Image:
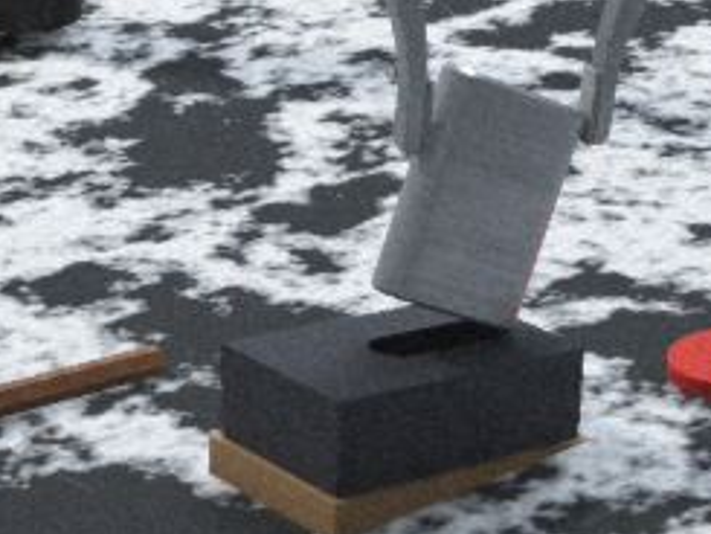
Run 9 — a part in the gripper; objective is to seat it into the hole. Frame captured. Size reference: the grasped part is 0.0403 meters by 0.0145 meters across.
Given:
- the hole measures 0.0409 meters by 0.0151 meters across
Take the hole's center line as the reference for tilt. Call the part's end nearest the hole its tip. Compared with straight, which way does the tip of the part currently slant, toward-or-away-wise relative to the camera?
Toward the camera
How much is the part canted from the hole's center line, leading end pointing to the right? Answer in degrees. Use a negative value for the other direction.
-16
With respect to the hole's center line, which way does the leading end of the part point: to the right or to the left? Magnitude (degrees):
Left, 16°
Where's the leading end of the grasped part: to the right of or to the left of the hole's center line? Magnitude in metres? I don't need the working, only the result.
0.000 m
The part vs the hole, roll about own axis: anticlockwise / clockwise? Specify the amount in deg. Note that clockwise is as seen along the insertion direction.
Clockwise, 11°
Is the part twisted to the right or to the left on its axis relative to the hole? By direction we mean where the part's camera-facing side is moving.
Left
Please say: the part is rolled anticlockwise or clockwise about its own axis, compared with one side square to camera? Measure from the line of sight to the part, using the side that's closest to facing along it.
Anticlockwise
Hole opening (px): (439, 337)
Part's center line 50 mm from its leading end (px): (508, 111)
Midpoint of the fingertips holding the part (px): (502, 146)
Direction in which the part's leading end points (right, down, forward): [-0.34, 0.91, 0.23]
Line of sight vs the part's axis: 85°
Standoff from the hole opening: 0.007 m
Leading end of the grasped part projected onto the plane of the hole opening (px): (440, 337)
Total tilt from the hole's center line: 21°
